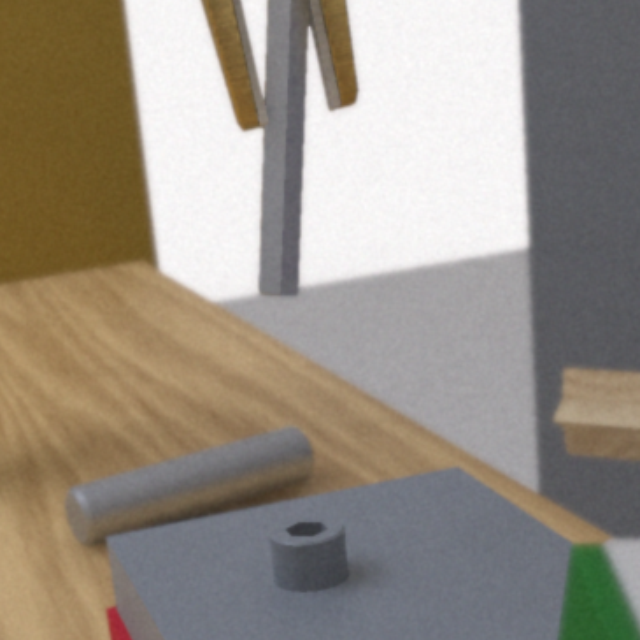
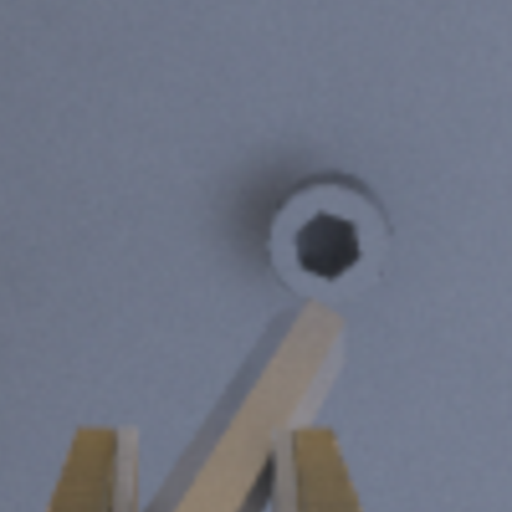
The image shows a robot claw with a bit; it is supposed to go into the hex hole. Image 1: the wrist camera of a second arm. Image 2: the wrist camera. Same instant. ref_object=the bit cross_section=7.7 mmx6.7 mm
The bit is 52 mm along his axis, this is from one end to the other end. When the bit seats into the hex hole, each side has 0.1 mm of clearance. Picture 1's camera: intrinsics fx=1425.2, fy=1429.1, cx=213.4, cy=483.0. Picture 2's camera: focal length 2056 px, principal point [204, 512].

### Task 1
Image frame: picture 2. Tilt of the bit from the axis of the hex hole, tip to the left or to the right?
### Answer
Right
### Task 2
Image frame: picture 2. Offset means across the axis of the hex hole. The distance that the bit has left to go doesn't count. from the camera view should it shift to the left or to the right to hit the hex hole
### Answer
to the left
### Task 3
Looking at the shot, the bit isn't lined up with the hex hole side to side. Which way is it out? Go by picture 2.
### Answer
Right
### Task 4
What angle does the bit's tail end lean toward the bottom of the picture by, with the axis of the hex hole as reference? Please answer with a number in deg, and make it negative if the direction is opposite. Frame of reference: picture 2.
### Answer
7
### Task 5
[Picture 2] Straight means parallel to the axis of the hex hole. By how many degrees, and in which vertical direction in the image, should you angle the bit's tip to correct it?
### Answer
7° down
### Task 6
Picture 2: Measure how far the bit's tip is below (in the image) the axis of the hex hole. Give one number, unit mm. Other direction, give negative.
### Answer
0.2
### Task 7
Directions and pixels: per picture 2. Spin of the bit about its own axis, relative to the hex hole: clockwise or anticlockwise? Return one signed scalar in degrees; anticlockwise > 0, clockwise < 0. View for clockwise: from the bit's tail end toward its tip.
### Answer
-11
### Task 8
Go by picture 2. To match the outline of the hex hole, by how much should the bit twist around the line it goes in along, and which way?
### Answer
Anticlockwise, 11°.
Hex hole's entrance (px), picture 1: [306, 529]
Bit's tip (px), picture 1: [278, 295]
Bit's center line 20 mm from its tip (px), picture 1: [282, 174]
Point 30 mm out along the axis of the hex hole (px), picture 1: [290, 367]
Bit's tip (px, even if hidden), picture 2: [311, 335]
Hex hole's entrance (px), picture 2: [327, 246]
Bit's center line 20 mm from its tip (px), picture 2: [262, 417]
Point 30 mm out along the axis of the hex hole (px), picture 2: [311, 303]
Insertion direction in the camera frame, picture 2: [0.11, -0.31, 0.94]
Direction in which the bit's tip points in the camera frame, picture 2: [0.25, -0.42, 0.87]
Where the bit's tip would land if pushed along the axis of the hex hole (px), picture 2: [334, 247]
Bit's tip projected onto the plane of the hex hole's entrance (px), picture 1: [301, 529]
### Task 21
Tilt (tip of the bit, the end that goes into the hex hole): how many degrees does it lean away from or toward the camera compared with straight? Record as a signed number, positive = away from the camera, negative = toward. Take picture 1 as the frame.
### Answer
-8°
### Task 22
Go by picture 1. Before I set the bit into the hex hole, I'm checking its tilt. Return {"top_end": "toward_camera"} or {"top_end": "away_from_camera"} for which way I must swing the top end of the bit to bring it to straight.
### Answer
{"top_end": "toward_camera"}
